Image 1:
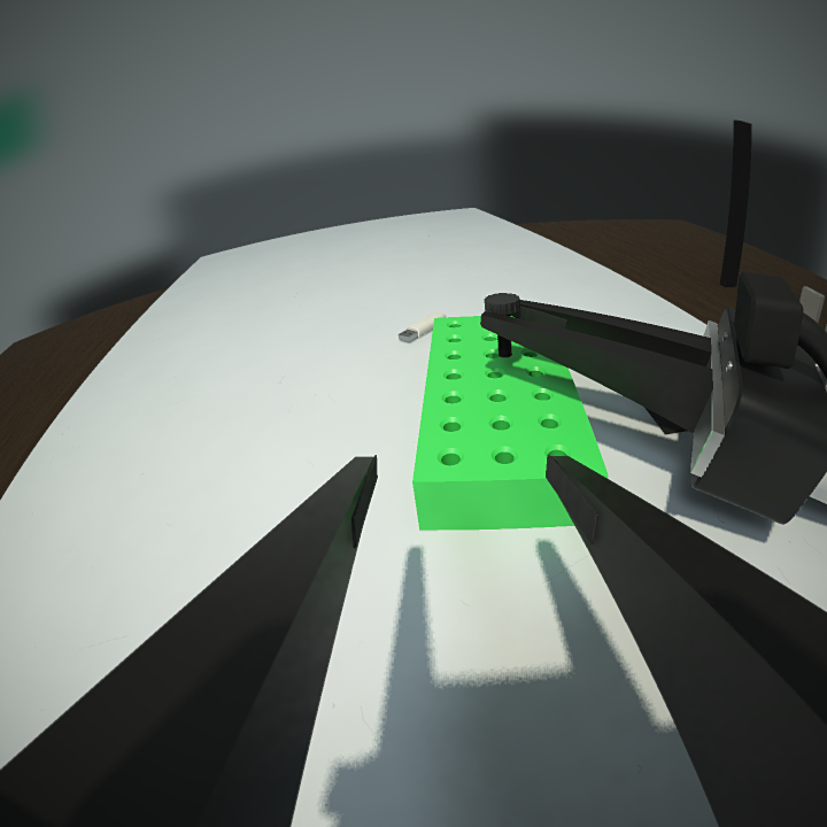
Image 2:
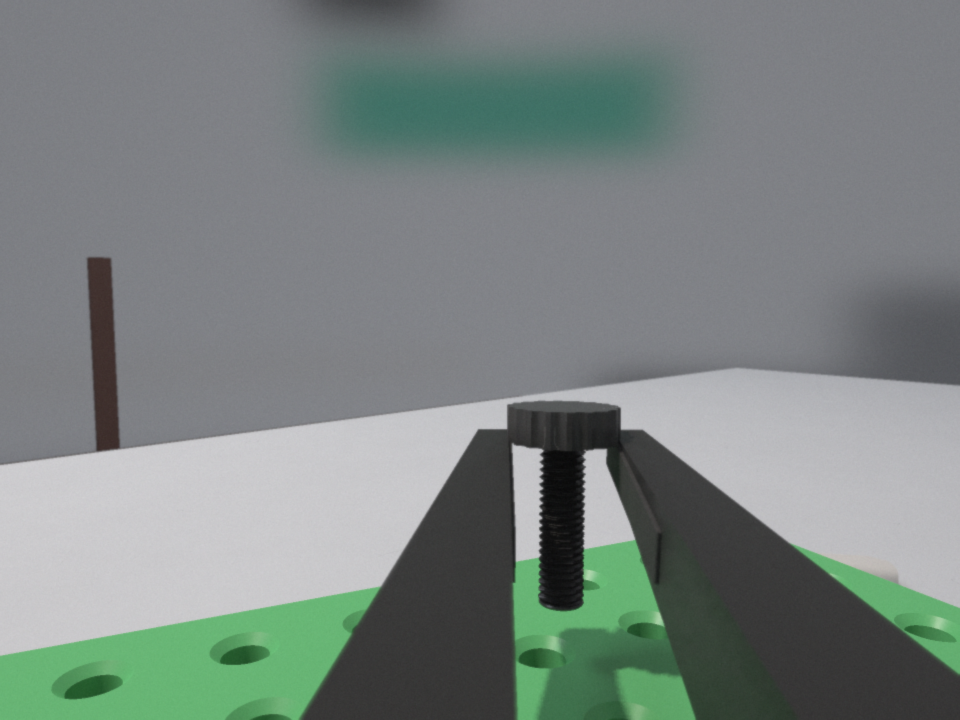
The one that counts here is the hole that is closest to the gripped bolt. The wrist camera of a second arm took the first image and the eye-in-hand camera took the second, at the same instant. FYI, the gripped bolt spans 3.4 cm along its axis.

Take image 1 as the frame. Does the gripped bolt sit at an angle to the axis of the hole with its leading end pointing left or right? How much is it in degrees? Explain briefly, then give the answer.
Leading end at [505, 355]
30 mm back along its center line: [502, 305]
If it were straight, that would be at [504, 305]
The difference has a component of 2.4 px left
At about 1.86 px/mm, that's 2.4 / 1.86 = 1.3 mm
Its top leans asin(1.3 / 30) = 2° that way, so its leading end points right
Final answer: Right, 2°
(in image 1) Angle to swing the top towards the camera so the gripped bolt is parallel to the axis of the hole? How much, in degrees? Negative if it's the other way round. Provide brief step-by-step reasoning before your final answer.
If it were straight, the gripped bolt would be seen about 62° from end-on
It's seen about 64° from end-on
Its top leans 64 - 62 = 2° away from the camera, so its leading end points towards the camera
Final answer: +2
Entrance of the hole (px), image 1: [495, 372]
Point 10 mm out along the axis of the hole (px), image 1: [494, 357]
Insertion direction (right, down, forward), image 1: [0.10, 0.82, 0.57]
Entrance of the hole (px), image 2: [542, 650]
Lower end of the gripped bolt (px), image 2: [560, 602]
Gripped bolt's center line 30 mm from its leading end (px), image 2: [563, 428]
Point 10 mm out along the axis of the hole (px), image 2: [542, 597]
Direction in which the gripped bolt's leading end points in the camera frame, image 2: [-0.01, 1.00, 0.04]
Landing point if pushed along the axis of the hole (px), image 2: [560, 666]
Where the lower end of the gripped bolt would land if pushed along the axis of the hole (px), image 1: [505, 372]
